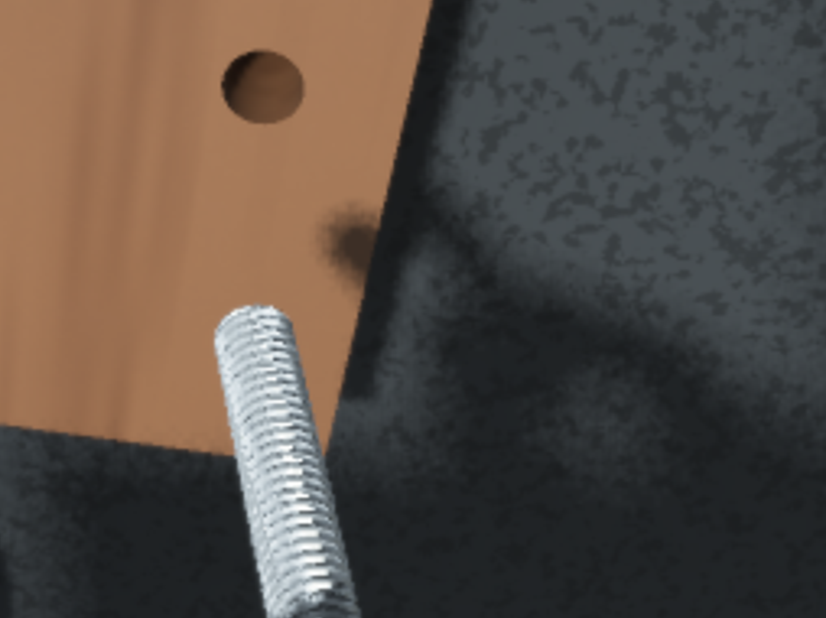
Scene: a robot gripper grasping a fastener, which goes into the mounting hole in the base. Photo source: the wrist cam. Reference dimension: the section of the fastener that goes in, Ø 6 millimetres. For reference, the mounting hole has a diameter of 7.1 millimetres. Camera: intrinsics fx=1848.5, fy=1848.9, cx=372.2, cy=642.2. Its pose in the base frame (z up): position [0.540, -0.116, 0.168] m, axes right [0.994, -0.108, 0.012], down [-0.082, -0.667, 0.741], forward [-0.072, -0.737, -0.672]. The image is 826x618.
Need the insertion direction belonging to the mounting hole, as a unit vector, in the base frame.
[0.00, 0.00, -1.00]

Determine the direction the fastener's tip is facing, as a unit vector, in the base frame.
[-0.16, 0.05, -0.99]

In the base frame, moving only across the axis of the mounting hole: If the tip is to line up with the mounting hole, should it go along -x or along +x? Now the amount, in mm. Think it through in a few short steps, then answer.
Move right ≈ -0.2 mm, along [0.98, -0.20, 0.00]
Move farther from the camera ≈ -0.3 mm, along [-0.20, -0.98, 0.00]
x: -0.2 × 0.98 + -0.3 × -0.2 = -0.1 mm
=> 0.1 mm -x

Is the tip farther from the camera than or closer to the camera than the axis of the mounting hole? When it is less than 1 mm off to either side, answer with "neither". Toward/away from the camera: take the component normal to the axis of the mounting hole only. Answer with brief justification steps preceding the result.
Tip at [253, 333], mounting hole at [263, 87]
Gap along the axis ≈ 33.2 mm
Pushed straight in, it lands at [265, 91]
Its miss has a component of 3.4 px farther from the camera
Scale that way ≈ 10.39 px/mm
Offset = 3.4 / 10.39 = 0.3 mm
=> neither

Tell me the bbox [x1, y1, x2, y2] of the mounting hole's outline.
[221, 50, 304, 124]

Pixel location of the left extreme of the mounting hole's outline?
[221, 84]

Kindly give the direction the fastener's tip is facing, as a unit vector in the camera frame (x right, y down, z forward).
[-0.18, -0.75, 0.63]

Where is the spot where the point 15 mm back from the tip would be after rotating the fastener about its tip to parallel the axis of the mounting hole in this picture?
[246, 471]

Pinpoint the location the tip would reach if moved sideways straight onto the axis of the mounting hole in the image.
[250, 330]

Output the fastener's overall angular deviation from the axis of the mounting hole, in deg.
10
